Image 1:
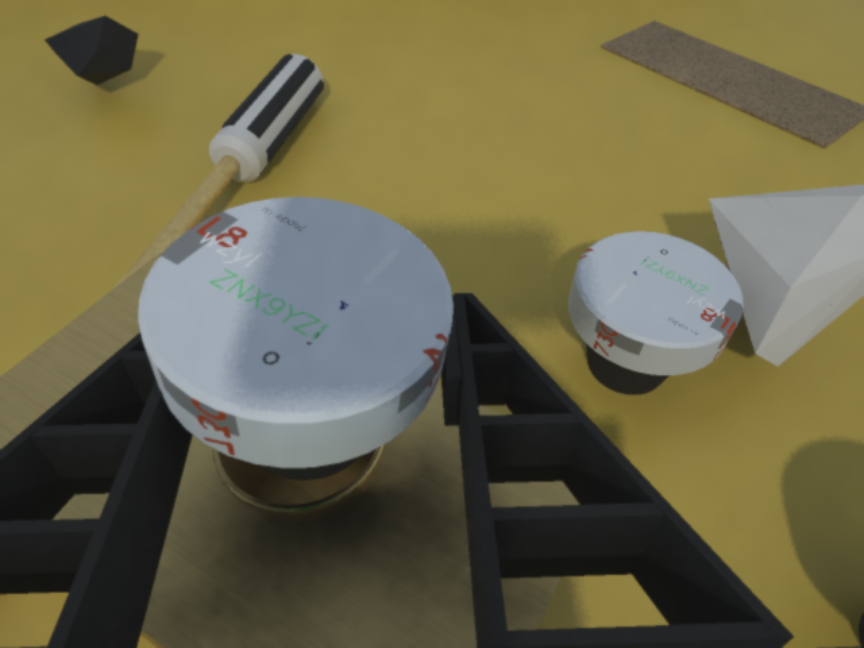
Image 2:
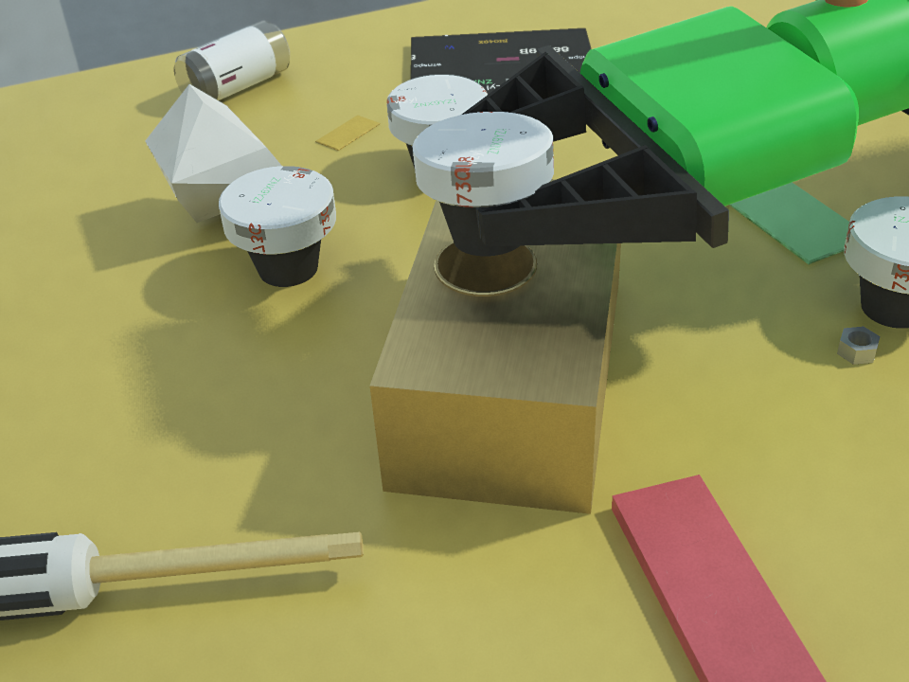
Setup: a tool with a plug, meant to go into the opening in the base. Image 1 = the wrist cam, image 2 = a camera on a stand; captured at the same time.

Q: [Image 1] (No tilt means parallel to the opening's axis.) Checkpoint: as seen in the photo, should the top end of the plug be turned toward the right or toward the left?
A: left

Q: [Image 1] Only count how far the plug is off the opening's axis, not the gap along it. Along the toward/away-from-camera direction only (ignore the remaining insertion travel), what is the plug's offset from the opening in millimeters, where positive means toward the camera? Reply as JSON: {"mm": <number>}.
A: {"mm": 3.7}

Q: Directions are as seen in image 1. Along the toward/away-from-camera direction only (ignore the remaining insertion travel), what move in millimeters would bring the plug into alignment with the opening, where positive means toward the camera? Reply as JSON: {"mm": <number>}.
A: {"mm": -3.7}

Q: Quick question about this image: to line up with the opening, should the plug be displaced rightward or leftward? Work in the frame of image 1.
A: It should be displaced leftward.

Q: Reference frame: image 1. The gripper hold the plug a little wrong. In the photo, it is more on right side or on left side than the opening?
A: Right side
